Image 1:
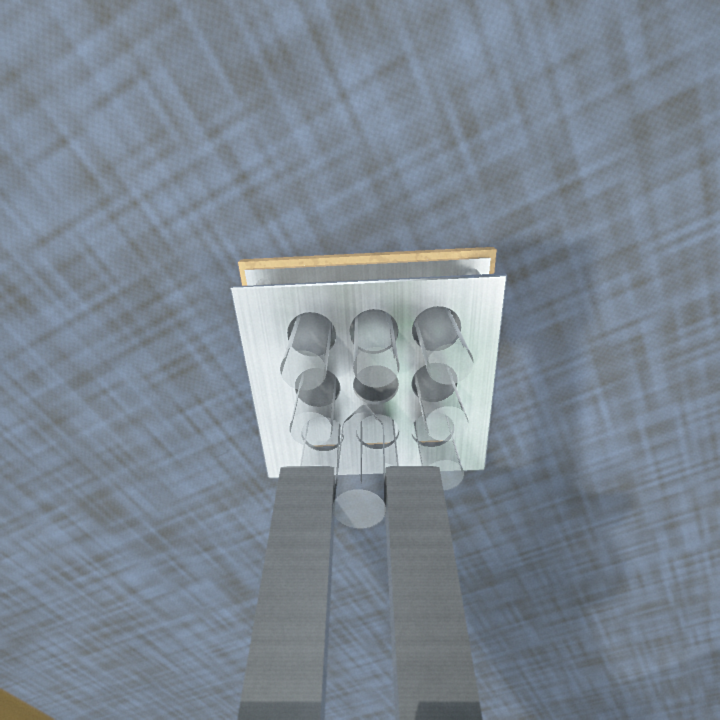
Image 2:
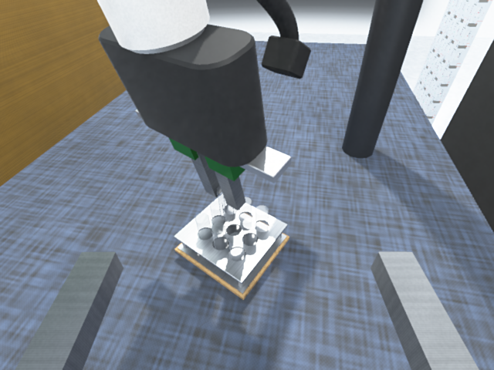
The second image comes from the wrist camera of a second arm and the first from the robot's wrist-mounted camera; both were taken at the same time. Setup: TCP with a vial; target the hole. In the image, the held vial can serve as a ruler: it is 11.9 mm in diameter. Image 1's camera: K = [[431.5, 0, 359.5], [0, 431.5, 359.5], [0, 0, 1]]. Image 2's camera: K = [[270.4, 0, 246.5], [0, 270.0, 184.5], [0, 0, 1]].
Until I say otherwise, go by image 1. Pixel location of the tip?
(363, 408)
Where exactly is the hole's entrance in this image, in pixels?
(375, 385)
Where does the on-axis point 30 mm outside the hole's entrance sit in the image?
(379, 446)
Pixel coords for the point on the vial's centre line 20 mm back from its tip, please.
(361, 451)
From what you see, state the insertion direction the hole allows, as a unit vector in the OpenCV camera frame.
[0.00, -0.47, 0.88]
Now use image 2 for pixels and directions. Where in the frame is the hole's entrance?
(233, 229)
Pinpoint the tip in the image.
(228, 222)
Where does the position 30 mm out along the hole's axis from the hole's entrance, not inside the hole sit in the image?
(231, 207)
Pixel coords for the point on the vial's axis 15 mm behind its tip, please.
(226, 210)
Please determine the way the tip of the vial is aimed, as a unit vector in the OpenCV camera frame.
[0.05, 0.76, 0.65]
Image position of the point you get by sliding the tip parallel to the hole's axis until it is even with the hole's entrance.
(229, 229)
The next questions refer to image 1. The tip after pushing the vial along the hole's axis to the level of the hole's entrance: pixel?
(363, 391)
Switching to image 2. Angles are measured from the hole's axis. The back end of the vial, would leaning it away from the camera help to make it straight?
No
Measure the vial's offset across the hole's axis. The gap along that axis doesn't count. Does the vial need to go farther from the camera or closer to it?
Closer to the camera, by 1.3 mm.
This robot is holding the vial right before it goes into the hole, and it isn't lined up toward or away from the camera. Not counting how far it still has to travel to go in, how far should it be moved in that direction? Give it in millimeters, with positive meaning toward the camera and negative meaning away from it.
+1.3 mm
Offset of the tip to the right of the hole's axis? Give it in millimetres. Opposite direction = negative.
-4.3
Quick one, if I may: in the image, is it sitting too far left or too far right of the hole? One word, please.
left
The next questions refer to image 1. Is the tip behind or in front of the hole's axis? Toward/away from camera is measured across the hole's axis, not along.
Behind
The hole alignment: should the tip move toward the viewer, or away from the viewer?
Toward
